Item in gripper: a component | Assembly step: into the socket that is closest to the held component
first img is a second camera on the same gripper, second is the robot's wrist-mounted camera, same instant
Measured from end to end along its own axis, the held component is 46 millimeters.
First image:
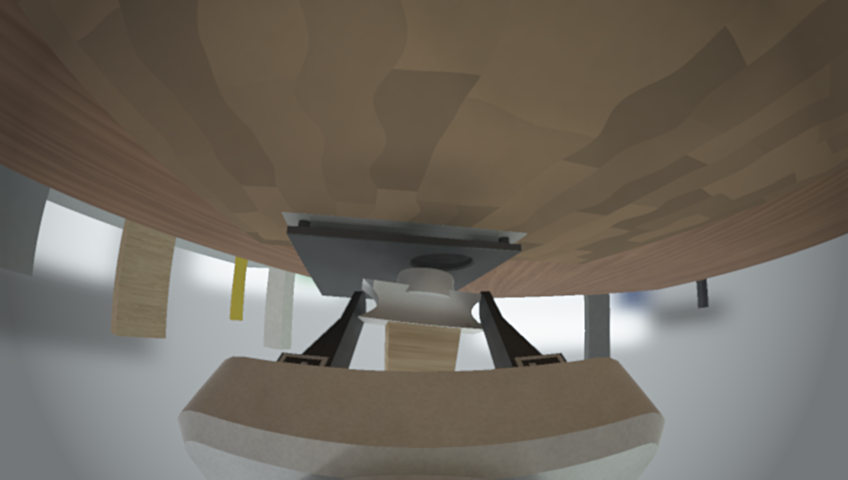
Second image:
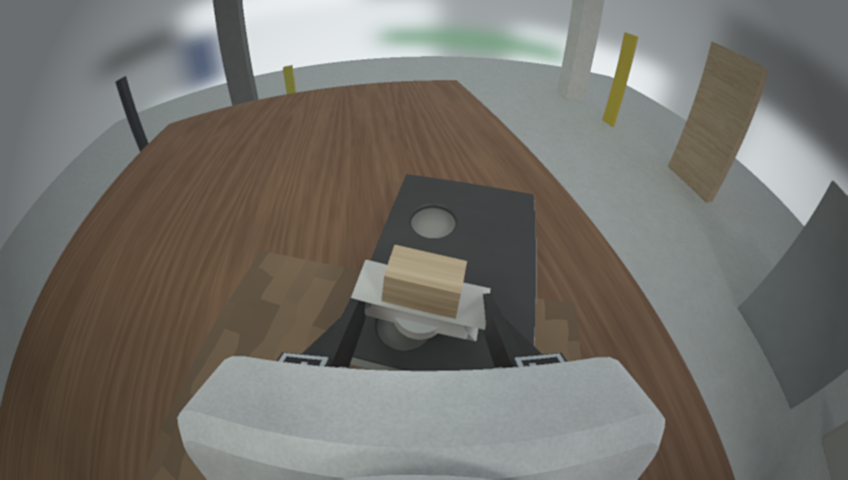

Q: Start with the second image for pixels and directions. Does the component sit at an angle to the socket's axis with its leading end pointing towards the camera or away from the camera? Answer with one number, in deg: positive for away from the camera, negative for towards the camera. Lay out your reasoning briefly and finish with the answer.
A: If it were straight, the component would be seen about 25° from end-on
It's seen about 22° from end-on
Its rear end leans 25 - 22 = 3° towards the camera, so its leading end points away from the camera
Answer: 3
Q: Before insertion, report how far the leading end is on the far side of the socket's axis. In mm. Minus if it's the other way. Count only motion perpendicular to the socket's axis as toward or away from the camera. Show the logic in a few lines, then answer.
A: The second image: leading end at (419, 314), socket at (404, 323)
The first image: leading end at (425, 276), socket at (441, 263)
Let g be the gap along the axis, d the offset away from the second image's camera, and s the offset to the right in the second image
s ≈ 7.7 mm
In the second image it looks 3.1 mm out along the axis: 0.41 g + 0.91 d - 0.05 s = 3.1
In the first image it looks 6.2 mm out along the axis: 0.96 g + 0.28 d + 0.01 s = 6.2
Solving: g = 6.1 mm, d = 1.1 mm
Answer: 1.1
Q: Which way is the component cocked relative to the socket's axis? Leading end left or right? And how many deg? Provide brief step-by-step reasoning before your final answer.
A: Leading end at (419, 314)
30 mm back along its center line: (423, 287)
If it were straight, that would be at (418, 283)
The difference has a component of 4.9 px right
At about 2.41 px/mm, that's 4.9 / 2.41 = 2.0 mm
Its rear end leans asin(2.0 / 30) = 4° that way, so its leading end points left
Answer: left, 4 deg
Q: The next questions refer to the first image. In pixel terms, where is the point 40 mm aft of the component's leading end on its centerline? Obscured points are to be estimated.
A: (419, 361)
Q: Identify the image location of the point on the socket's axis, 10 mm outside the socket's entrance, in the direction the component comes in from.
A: (442, 283)
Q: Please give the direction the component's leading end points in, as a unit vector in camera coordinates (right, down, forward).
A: [0.07, -0.91, 0.40]
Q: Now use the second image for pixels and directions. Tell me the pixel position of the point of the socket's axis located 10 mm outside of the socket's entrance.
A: (403, 314)
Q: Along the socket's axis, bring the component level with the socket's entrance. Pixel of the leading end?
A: (419, 319)
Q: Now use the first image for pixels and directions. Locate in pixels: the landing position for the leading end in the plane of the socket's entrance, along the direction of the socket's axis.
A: (425, 264)
